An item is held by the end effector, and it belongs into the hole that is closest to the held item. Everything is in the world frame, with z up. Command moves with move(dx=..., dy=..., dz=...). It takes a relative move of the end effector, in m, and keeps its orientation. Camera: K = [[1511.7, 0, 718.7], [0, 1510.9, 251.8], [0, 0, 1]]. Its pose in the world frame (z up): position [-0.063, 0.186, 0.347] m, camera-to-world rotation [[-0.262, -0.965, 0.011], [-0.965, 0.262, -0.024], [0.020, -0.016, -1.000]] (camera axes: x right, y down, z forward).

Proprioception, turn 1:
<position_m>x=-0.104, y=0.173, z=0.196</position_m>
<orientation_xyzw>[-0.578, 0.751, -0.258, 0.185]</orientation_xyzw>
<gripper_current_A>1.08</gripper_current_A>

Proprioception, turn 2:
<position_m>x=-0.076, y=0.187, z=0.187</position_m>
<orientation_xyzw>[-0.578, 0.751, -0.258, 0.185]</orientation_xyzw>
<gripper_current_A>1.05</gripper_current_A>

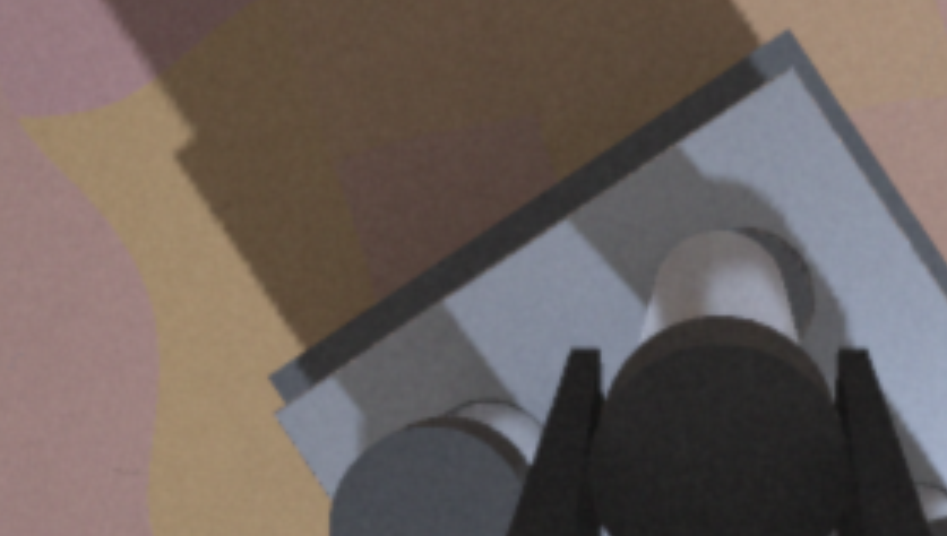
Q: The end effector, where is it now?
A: x=-0.076, y=0.187, z=0.187
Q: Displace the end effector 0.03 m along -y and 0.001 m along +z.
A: move(dx=0.000, dy=-0.030, dz=0.001)
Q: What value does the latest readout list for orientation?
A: [-0.578, 0.751, -0.258, 0.185]
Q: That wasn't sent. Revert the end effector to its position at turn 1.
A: move(dx=-0.028, dy=-0.014, dz=0.009)
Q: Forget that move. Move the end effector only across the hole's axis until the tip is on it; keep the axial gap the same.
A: move(dx=-0.002, dy=-0.004, dz=0.000)
